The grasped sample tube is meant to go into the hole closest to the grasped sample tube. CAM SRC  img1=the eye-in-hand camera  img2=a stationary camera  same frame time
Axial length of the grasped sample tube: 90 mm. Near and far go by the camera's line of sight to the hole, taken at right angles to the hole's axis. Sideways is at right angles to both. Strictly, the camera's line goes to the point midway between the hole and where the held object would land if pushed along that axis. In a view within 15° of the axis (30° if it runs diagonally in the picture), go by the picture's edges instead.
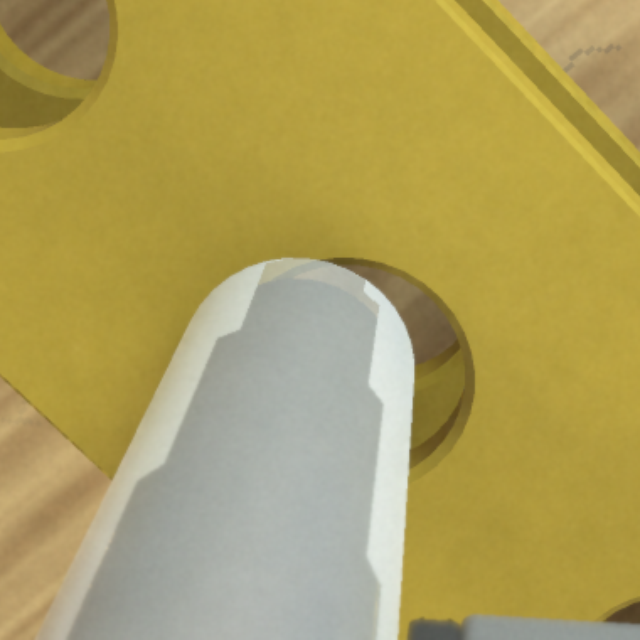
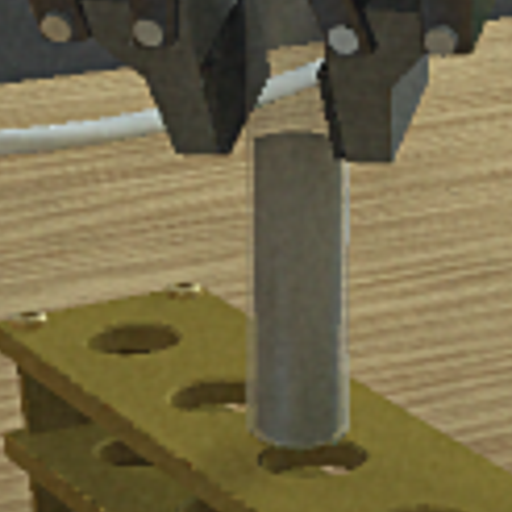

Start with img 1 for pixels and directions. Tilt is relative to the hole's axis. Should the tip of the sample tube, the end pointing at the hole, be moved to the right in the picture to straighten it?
Yes
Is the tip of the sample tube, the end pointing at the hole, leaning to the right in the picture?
No
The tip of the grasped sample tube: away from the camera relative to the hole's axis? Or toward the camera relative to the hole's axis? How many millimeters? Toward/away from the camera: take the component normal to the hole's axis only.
0.9 mm toward
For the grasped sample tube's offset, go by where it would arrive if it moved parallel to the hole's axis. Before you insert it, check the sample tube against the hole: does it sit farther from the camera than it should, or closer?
Closer
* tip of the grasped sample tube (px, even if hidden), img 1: (299, 364)
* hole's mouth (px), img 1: (348, 379)
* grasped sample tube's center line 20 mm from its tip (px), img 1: (270, 474)
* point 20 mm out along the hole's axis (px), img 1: (310, 486)
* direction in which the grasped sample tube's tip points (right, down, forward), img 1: [-0.07, -0.26, 0.96]
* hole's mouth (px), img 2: (312, 457)
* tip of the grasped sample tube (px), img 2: (297, 433)
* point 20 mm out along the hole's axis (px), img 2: (306, 343)
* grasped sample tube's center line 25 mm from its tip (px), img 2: (297, 291)
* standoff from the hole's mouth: 3.1 mm
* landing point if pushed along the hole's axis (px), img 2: (298, 451)
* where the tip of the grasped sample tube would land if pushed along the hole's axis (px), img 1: (305, 351)
